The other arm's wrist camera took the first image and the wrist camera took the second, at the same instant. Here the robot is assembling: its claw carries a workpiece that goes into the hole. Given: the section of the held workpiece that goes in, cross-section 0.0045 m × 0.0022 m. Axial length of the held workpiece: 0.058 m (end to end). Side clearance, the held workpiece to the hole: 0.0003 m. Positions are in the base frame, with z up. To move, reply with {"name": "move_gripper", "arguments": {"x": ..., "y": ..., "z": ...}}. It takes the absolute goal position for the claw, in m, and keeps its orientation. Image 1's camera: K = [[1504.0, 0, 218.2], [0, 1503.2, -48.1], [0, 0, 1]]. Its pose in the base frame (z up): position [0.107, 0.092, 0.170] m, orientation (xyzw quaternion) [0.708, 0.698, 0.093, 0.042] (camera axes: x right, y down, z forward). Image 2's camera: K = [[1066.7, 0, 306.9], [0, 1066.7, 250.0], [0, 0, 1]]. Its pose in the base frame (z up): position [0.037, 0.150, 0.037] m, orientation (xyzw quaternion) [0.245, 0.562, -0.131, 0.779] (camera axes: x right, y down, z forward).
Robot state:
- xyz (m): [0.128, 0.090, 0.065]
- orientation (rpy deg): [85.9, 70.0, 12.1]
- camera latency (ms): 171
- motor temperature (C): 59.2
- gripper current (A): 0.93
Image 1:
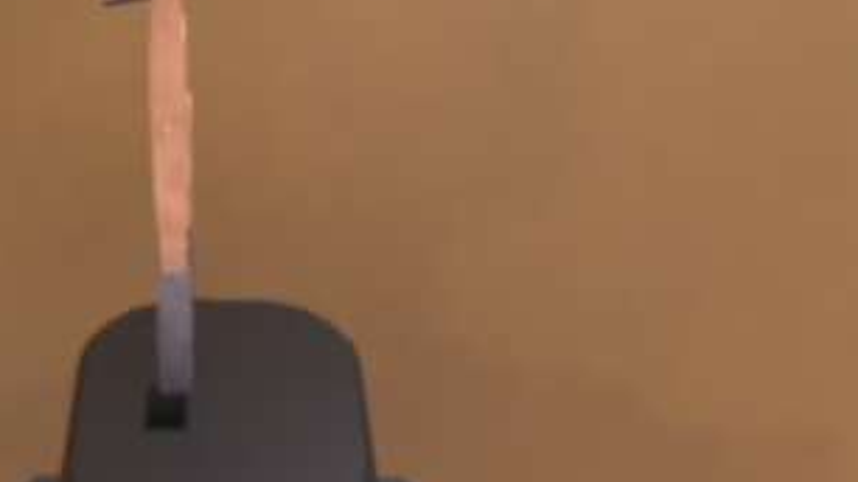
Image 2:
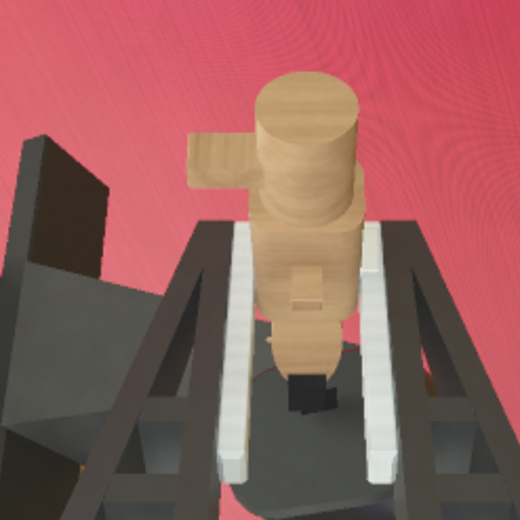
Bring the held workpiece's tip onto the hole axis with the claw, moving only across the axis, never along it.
{"name": "move_gripper", "arguments": {"x": 0.128, "y": 0.089, "z": 0.064}}
